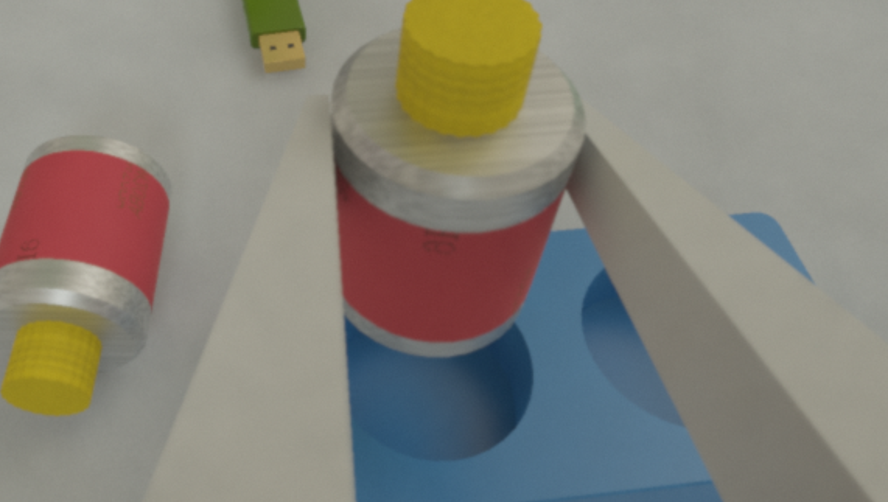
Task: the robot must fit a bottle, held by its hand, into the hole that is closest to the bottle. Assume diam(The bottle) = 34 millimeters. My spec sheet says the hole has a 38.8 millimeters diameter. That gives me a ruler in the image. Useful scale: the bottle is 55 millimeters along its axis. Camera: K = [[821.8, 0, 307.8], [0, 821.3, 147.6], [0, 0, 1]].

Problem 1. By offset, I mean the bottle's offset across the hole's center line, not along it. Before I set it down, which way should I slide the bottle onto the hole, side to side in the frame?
Right

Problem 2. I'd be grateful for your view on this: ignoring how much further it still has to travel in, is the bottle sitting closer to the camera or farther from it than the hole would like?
farther

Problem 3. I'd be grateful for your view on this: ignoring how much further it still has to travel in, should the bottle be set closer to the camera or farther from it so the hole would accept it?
closer

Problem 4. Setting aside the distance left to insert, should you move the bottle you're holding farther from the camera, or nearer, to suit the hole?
Nearer

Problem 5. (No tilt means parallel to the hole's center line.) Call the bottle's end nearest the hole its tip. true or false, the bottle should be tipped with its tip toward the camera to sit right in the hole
false

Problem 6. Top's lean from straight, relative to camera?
1.8° away from the camera.

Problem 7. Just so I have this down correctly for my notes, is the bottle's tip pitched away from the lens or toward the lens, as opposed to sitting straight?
Toward
